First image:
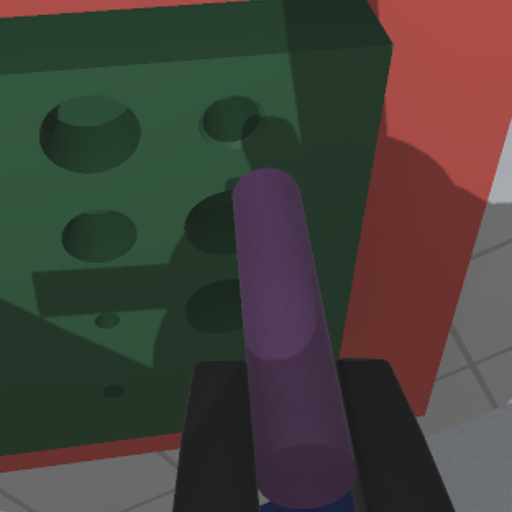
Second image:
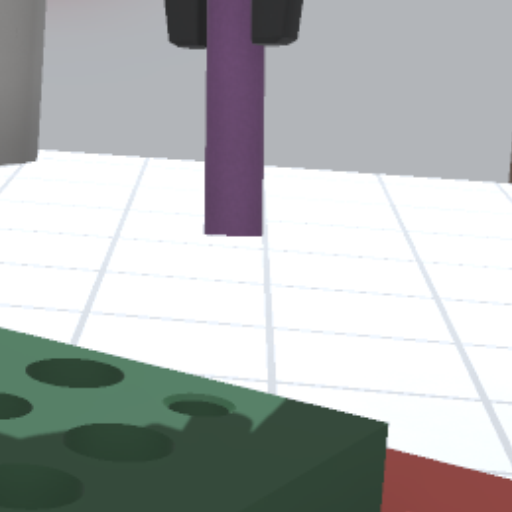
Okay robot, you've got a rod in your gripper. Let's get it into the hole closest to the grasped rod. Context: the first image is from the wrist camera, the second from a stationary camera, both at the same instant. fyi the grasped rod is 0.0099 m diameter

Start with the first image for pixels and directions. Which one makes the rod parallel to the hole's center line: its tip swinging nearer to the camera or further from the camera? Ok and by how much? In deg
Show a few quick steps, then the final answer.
If it were straight, the rod would be seen about 46° from end-on
It's seen about 37° from end-on
Its rear end leans 46 - 37 = 9° nearer to the camera, so its tip points further from the camera
Answer: Nearer, 9 degrees
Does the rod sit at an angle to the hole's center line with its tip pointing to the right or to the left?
Right
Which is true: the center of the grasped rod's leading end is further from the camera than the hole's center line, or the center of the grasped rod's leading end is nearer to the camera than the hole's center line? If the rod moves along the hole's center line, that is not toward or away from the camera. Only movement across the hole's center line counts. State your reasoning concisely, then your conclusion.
The first image: tip at [266, 196], hole at [232, 123]
The second image: tip at [233, 234], hole at [199, 404]
Let g be the gap along the axis, d the offset away from the first image's camera, and s the offset to the right in the first image
s ≈ 1.8 mm
In the first image it looks 11.5 mm out along the axis: 0.64 g + 0.76 d - 0.01 s = 11.5
In the second image it looks 28.9 mm out along the axis: 0.95 g - 0.3 d - 0.07 s = 28.9
Solving: g = 27.9 mm, d = -8.4 mm
Answer: Nearer
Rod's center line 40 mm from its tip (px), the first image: [299, 429]
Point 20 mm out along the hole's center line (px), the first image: [255, 201]
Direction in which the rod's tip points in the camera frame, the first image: [-0.01, -0.49, 0.87]
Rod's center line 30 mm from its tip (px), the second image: [235, 58]
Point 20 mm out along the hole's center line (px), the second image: [207, 288]
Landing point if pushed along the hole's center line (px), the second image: [222, 392]
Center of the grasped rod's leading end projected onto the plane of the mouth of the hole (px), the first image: [232, 84]
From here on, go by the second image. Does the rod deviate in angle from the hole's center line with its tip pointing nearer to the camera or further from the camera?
Nearer
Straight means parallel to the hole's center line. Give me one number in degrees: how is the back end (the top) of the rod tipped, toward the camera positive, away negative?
-10°
